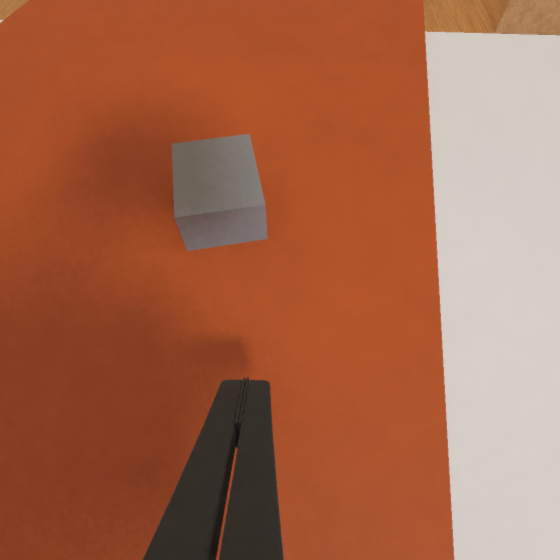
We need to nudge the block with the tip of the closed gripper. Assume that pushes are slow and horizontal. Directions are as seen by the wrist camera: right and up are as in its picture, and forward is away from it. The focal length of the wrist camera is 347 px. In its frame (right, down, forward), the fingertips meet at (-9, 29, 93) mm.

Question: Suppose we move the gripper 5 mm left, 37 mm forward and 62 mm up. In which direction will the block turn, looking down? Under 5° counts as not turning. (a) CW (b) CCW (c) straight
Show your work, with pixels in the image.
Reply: The push goes from (246, 389) to (243, 194).
In the image, it goes mostly up.
The center of mass is at (219, 191). Projected to the push's height, it's at (217, 181).
The push's line passes right of the center of mass.
Pushing up, right of the center of mass, turns it counterclockwise.
Answer: b
